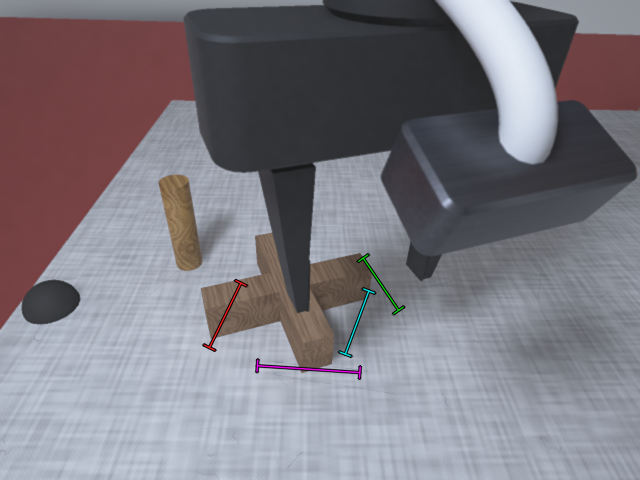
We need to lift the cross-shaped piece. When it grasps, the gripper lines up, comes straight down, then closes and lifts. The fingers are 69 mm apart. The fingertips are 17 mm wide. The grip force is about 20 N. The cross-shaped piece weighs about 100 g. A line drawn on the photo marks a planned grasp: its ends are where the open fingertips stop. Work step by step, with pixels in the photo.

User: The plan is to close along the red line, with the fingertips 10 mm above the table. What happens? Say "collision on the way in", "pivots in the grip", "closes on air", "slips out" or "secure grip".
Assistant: Open fingertips: [209, 347] and [240, 283]
Way in: clear.
The fingers overlap it by 22 mm from their tips.
Width at the pads: 34 mm
Once gripped, the pads press on it head-on.
Weight: about 100 g
Center of mass: [289, 293], 52 mm horizontally from the middle of where it's gripped
The pads can hold that.
Answer: secure grip
